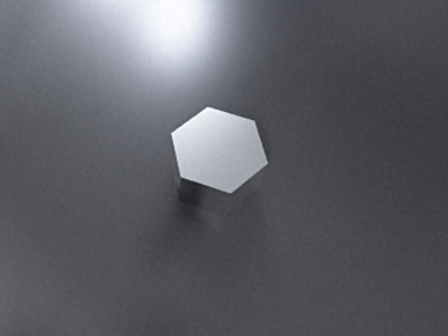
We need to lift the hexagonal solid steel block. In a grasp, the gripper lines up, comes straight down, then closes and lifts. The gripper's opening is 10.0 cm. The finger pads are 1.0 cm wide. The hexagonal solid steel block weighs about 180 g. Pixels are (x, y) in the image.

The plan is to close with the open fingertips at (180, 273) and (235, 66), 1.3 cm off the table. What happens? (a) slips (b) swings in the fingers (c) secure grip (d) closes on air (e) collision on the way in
c
